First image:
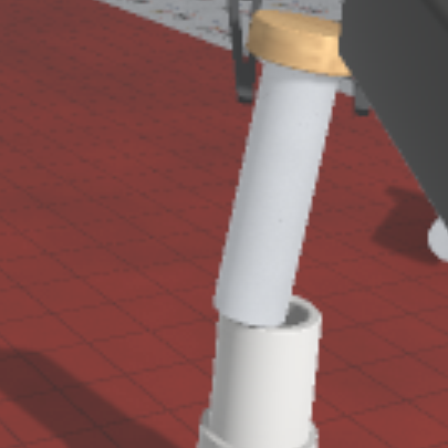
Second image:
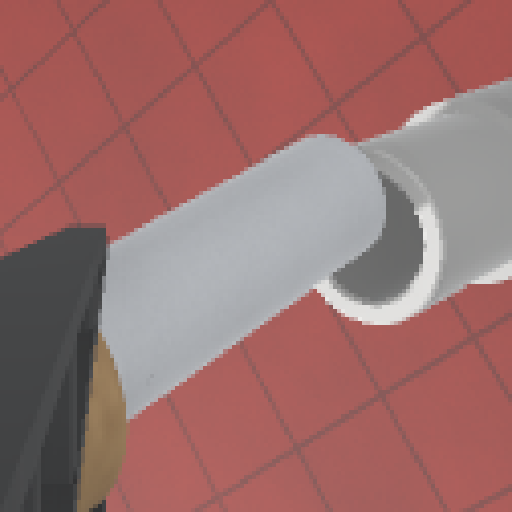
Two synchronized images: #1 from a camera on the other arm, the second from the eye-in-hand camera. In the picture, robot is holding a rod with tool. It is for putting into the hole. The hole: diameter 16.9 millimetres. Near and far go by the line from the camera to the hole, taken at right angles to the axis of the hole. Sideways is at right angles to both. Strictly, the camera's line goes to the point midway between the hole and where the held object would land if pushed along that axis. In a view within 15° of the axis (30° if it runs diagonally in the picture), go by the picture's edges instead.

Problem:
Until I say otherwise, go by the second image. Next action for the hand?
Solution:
Tilt the rod's back end 6° up in the image, pivoting on its tip. Shift the rod 6 mm down in the image and 2 mm closer to the camera. Then guide it straight in.
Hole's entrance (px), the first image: (270, 309)
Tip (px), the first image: (249, 310)
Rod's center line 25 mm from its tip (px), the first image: (272, 204)
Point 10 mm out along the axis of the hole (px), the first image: (274, 267)
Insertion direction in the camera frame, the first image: [-0.07, 0.98, 0.17]
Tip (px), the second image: (331, 195)
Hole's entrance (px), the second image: (364, 236)
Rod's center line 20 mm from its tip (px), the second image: (246, 248)
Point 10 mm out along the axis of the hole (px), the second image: (323, 254)
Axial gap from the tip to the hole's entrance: 1 mm
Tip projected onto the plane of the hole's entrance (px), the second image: (336, 193)
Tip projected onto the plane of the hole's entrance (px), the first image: (248, 314)
